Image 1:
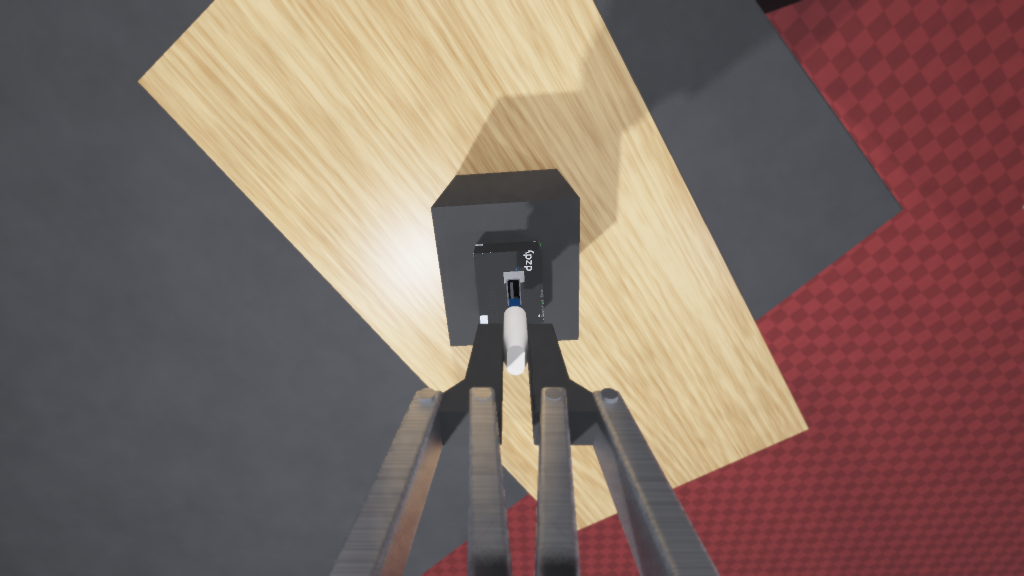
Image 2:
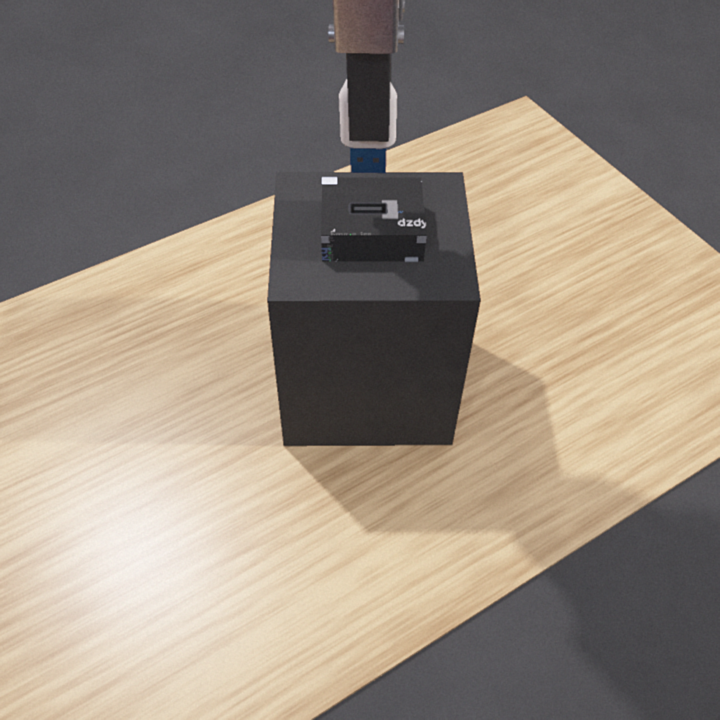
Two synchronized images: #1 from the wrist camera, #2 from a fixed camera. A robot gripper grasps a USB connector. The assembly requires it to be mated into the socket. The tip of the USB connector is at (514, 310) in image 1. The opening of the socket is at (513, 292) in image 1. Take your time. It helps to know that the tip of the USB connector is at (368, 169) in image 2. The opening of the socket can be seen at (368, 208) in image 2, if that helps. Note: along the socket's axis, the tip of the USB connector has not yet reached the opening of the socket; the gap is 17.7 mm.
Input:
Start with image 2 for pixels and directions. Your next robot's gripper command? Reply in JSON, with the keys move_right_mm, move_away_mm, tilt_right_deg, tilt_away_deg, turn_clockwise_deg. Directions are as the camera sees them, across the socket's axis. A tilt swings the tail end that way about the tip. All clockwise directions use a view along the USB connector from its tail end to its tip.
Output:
{"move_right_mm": 0.3, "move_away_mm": 0.0, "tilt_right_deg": 2, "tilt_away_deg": 0, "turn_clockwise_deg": -4}
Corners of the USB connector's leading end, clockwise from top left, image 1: (509, 298), (519, 298), (519, 323), (509, 323)
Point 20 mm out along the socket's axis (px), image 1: (514, 312)
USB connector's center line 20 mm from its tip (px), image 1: (515, 336)
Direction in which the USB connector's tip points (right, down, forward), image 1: [0.00, -0.44, 0.90]
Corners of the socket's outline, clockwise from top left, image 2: (350, 203), (385, 203), (386, 213), (350, 213)
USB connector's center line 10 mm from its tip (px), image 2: (368, 145)
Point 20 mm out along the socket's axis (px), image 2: (369, 163)
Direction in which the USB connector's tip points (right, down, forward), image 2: [0.01, 0.61, 0.79]
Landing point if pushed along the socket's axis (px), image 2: (367, 208)
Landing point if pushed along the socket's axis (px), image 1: (513, 293)
